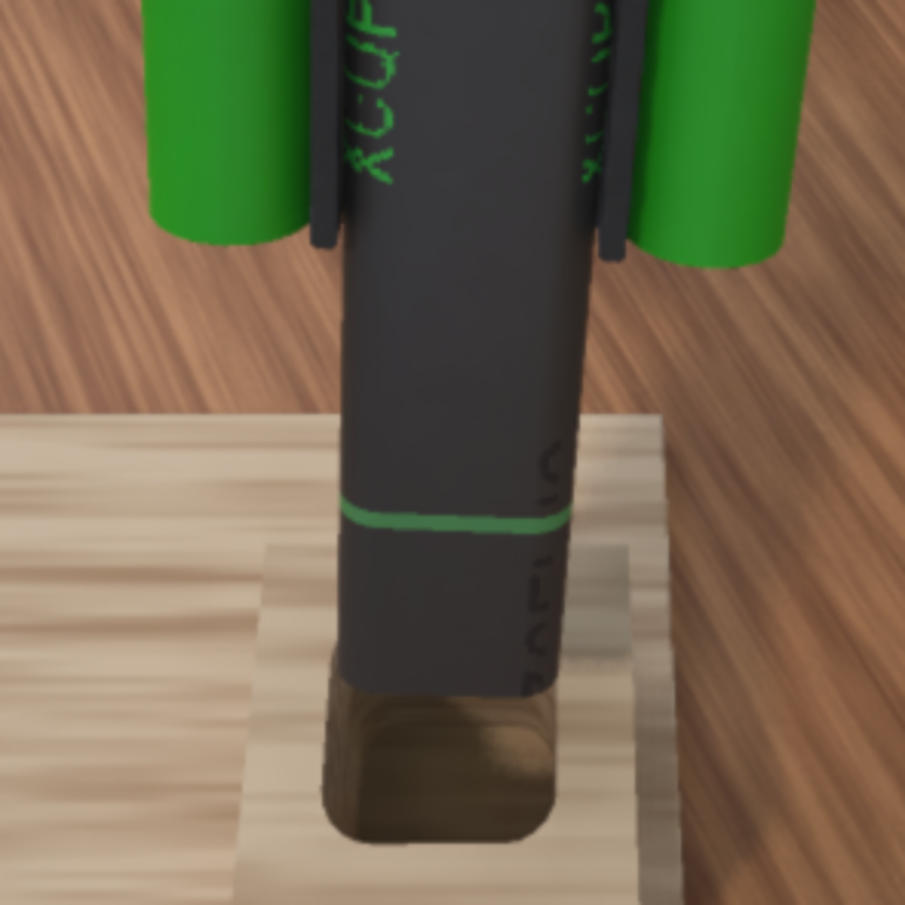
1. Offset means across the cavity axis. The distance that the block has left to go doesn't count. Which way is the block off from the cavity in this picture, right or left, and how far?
Right, 1.9 mm
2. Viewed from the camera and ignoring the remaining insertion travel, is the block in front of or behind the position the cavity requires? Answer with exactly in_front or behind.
behind
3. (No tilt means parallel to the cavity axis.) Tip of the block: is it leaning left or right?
Left.
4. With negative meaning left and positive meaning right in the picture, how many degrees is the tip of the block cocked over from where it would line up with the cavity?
-8°
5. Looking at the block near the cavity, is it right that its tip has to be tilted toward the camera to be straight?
No
